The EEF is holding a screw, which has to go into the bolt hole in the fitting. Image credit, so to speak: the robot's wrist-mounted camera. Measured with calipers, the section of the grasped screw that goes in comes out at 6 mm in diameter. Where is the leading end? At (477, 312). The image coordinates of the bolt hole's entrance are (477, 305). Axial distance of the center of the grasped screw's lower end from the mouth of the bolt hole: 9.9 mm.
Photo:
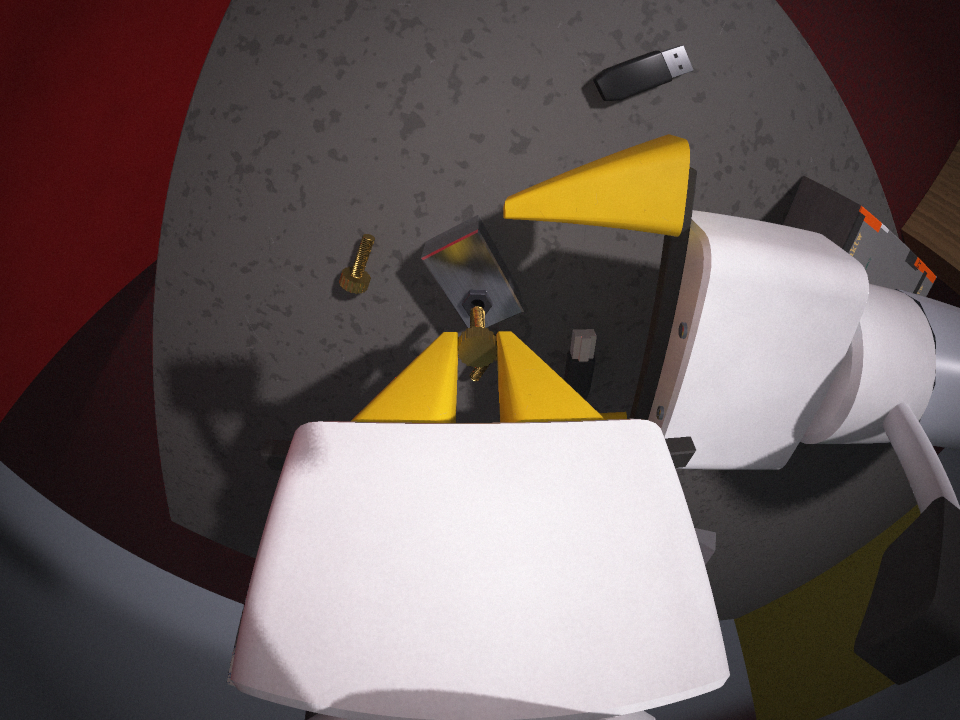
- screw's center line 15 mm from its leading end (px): (477, 333)
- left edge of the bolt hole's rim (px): (469, 305)
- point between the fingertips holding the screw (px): (477, 338)
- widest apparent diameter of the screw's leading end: 14 px
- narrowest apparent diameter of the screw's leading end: 12 px
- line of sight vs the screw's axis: 32°
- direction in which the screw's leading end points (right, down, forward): [-0.01, -0.63, 0.78]
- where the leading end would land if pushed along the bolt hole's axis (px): (477, 300)
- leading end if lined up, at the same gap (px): (477, 317)

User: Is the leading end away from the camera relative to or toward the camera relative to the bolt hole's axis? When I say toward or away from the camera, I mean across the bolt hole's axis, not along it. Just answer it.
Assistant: toward
